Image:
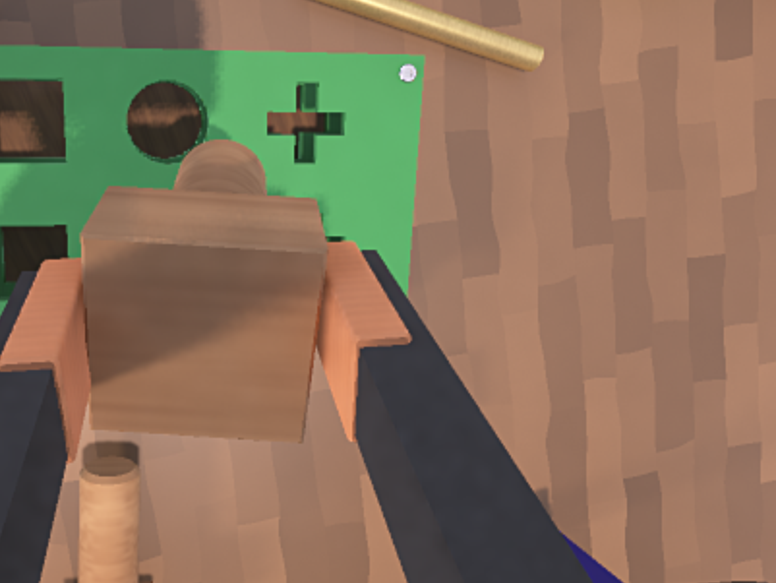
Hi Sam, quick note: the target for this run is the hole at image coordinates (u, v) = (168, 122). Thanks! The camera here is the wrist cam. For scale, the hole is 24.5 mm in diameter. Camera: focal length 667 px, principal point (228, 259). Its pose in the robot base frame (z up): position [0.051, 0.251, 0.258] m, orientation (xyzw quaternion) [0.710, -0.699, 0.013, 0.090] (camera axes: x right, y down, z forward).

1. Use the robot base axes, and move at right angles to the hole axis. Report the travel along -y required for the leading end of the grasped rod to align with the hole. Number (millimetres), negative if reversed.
-10.8

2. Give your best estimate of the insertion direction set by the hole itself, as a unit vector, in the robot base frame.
[0.11, 0.00, -0.99]

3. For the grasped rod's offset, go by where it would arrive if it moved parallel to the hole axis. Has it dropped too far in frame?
Yes

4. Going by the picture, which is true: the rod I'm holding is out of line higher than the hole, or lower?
lower

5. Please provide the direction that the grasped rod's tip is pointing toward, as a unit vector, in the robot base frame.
[0.33, -0.16, -0.93]

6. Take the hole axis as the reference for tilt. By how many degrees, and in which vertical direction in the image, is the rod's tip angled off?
13° up

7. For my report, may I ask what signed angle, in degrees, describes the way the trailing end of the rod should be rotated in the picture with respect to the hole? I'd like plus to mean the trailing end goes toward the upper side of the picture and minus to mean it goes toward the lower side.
+13°

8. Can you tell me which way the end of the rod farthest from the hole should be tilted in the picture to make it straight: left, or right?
Right

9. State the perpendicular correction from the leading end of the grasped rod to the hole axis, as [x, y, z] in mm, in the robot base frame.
[12.0, 10.8, 1.4]
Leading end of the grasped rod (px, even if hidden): (222, 179)
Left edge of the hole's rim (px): (126, 122)
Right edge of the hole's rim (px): (209, 122)
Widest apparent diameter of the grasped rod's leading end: 71 px
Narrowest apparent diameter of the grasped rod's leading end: 67 px
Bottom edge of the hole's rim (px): (169, 164)
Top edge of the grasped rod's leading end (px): (221, 145)
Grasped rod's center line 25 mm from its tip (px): (216, 219)
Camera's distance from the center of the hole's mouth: 20.2 cm
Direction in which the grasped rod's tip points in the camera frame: [0.03, -0.43, 0.90]
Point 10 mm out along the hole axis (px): (170, 123)
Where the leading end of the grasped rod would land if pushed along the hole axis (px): (203, 164)
